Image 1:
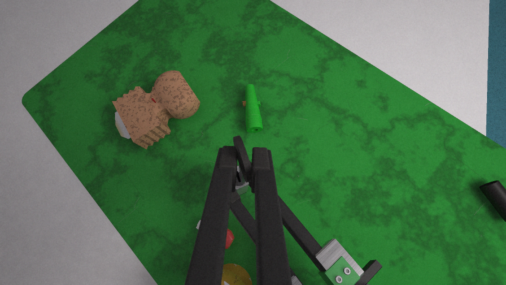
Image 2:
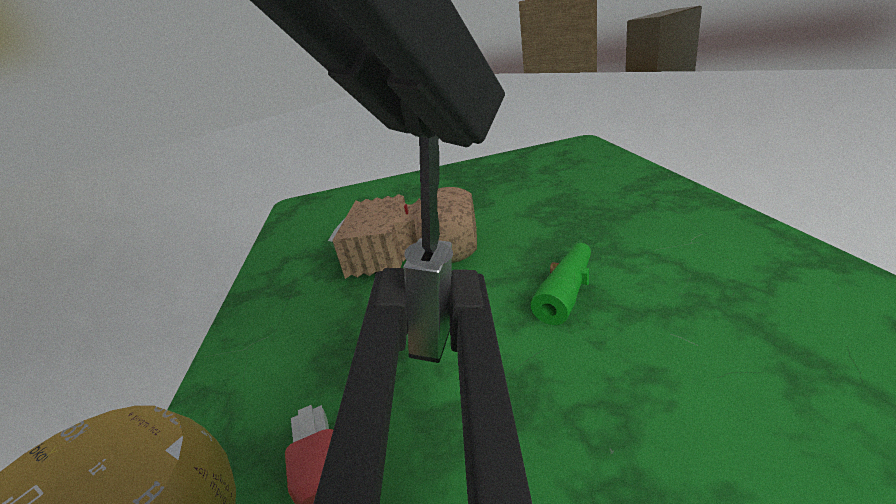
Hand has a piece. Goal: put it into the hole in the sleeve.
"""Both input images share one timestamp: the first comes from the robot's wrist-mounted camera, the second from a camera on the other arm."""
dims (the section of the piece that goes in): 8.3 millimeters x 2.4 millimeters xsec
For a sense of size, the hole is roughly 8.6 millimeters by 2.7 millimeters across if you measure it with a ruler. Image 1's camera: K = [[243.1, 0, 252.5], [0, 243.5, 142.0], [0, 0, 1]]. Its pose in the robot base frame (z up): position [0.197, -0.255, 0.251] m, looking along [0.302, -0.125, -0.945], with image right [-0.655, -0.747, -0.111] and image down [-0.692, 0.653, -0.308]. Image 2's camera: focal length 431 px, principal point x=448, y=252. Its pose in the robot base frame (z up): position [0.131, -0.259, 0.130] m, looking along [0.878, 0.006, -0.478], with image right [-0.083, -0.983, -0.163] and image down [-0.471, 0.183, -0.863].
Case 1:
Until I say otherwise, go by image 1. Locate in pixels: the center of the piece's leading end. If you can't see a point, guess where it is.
x=241, y=178
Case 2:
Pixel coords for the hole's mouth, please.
x=238, y=176
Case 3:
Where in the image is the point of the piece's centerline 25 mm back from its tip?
x=242, y=169
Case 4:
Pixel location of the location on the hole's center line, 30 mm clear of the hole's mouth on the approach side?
x=238, y=165
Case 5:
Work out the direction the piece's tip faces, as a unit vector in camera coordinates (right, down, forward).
[-0.05, 0.37, 0.93]
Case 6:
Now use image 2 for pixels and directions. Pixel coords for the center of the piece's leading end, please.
x=431, y=249
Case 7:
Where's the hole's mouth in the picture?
x=428, y=253
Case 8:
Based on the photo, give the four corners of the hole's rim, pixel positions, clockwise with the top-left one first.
x=428, y=245, x=436, y=246, x=429, y=261, x=420, y=260
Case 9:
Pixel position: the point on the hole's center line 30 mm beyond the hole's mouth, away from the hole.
x=427, y=154
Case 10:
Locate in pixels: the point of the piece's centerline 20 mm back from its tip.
x=430, y=183
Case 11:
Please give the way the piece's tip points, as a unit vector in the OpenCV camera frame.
[-0.01, 0.85, 0.52]
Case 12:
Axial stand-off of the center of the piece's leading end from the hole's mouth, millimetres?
3 mm
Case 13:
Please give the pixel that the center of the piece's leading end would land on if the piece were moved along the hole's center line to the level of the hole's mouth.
x=431, y=259
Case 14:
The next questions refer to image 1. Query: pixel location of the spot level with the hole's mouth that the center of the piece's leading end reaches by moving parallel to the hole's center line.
x=241, y=179
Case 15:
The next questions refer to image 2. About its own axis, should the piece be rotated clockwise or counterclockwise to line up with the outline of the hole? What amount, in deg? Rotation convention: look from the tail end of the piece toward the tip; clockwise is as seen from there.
4.8° counterclockwise
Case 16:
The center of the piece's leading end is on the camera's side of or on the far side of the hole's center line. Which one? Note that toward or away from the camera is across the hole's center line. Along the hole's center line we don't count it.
Camera's side
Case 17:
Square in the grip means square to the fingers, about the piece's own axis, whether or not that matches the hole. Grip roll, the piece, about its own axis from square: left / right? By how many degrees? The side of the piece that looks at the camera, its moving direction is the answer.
20.2° right
